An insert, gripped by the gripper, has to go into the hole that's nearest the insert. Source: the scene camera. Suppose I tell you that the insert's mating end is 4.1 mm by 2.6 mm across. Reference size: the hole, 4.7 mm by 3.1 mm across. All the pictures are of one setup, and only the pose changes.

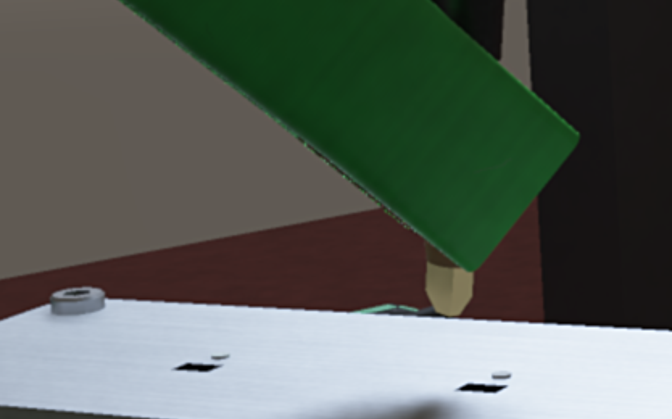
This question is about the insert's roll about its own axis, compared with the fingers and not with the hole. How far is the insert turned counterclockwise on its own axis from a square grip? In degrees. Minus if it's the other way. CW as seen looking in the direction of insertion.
19.7

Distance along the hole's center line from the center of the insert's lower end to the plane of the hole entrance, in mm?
6.8 mm

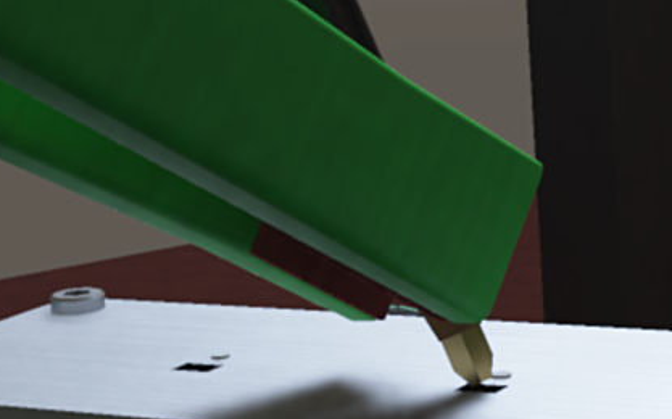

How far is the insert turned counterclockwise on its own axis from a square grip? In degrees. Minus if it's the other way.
0.7

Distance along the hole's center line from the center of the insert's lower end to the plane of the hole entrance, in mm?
0.6 mm

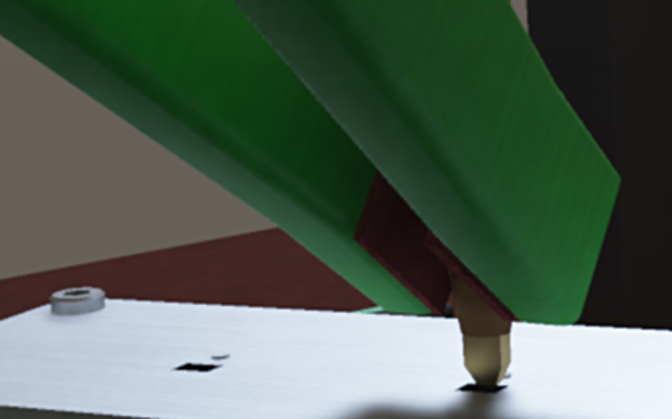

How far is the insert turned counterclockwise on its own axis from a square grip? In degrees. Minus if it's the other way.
8.7

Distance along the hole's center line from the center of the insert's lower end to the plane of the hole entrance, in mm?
0.2 mm

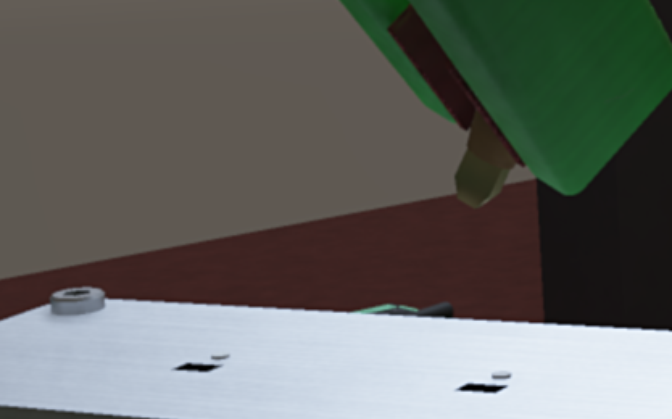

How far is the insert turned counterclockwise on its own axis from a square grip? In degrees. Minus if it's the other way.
24.4

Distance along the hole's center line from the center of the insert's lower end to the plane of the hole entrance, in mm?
18.5 mm

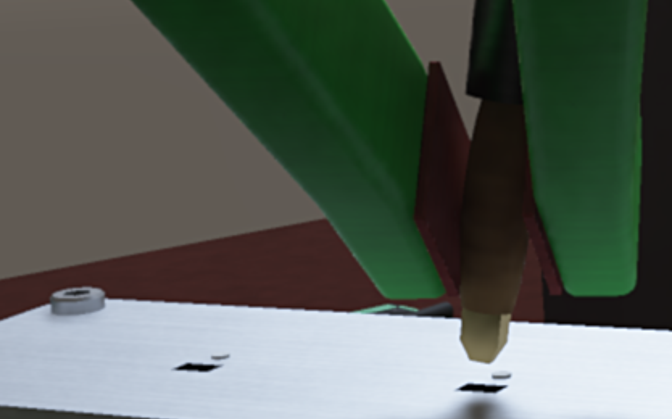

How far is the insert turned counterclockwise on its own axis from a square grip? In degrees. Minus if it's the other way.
-11.8

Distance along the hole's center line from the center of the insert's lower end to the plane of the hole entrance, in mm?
2.9 mm

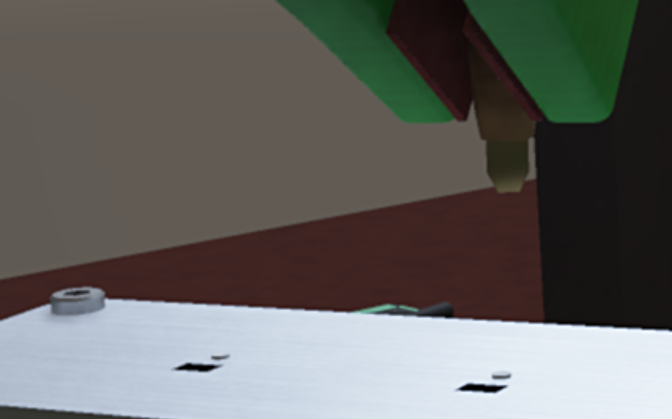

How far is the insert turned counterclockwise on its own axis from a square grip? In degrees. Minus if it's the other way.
26.7

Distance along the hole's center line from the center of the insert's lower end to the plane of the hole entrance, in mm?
19.3 mm

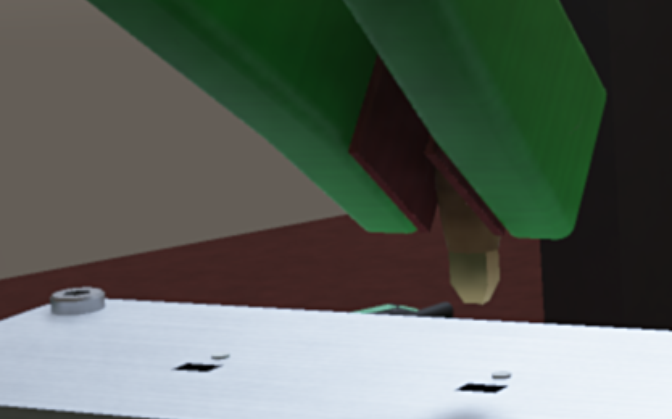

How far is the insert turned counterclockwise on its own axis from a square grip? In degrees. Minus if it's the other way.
0.0

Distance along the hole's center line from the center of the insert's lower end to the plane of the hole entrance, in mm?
8.6 mm
